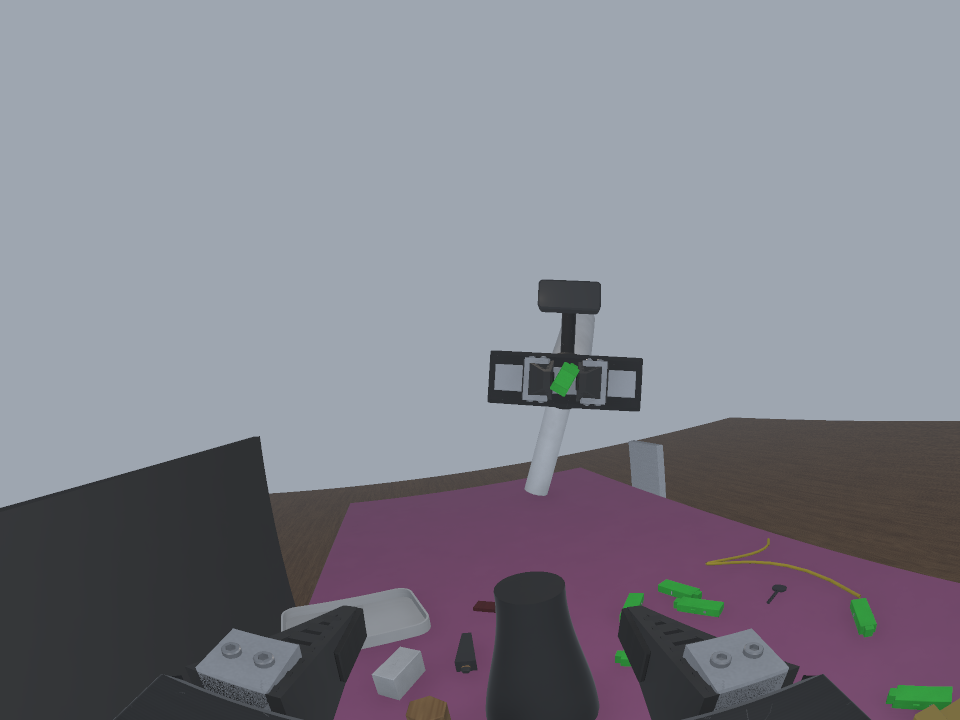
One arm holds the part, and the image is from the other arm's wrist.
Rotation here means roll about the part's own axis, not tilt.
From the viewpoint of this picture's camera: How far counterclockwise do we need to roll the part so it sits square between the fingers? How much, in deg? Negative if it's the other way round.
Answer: 27
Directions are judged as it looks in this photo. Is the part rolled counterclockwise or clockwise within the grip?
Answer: Clockwise
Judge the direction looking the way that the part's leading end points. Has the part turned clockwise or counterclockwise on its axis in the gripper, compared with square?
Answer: Counterclockwise
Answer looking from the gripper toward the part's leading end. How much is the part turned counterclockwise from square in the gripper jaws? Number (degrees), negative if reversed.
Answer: 27
